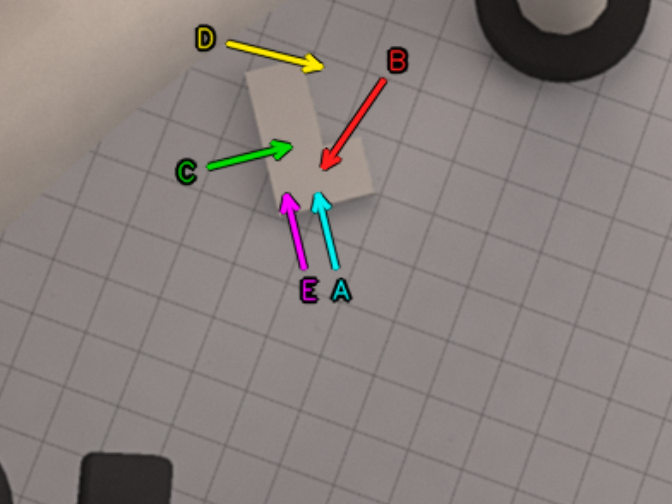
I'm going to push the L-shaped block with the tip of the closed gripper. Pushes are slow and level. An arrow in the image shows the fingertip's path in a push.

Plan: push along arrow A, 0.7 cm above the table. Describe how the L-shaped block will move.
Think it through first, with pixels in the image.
The push goes from (335, 267) to (318, 195).
In the image, it goes mostly up.
The center of mass is at (303, 145).
The push's line passes through the center of mass.
Pushing up, through the center of mass, slides it with almost no turn.
Answer: It slides along with almost no turn.
